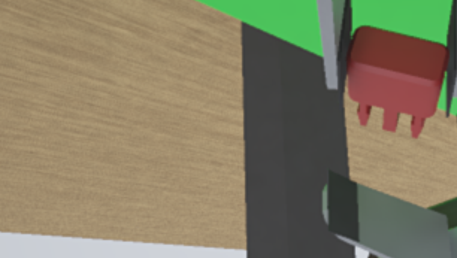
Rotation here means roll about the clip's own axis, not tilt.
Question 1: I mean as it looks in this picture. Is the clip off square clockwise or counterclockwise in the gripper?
clockwise
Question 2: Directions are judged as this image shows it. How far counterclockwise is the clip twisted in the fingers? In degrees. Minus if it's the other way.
-10
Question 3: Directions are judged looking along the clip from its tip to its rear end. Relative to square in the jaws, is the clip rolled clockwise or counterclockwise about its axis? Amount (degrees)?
counterclockwise, 10°
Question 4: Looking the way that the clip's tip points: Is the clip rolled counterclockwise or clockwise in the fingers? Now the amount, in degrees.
clockwise, 10°
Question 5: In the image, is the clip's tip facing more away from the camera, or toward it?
away
